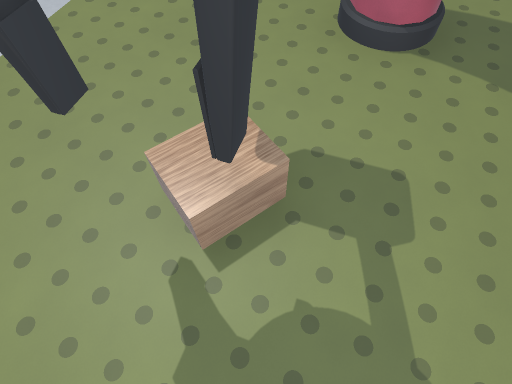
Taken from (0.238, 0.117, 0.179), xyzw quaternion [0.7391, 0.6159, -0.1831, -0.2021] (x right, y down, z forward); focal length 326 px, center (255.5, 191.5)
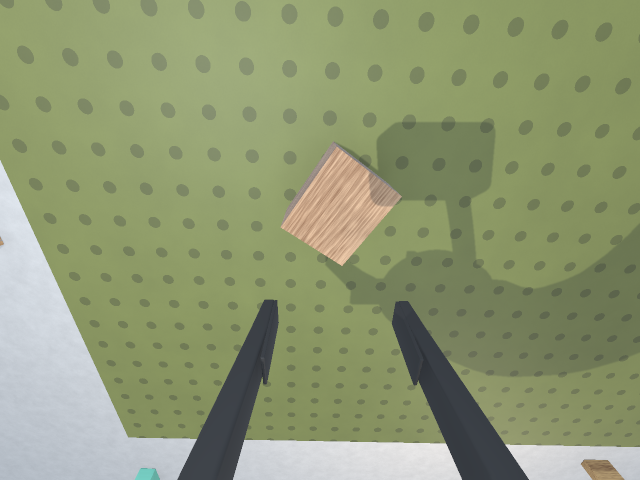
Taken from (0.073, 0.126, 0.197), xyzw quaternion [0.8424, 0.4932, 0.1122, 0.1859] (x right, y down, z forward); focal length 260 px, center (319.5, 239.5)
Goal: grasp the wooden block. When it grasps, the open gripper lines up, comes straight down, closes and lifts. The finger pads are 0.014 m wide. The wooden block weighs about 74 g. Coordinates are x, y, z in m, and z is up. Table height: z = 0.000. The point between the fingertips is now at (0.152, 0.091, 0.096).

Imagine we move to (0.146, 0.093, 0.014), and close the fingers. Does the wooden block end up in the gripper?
No

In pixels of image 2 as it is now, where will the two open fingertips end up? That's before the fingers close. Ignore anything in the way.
(290, 232) and (364, 233)

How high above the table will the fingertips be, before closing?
0.014 m

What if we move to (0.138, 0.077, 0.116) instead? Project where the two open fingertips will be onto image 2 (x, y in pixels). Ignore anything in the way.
(224, 331) and (361, 333)

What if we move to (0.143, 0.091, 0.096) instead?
(267, 297) and (385, 299)

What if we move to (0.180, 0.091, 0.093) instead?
(307, 343) and (411, 344)

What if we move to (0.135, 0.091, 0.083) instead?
(262, 270) and (373, 271)
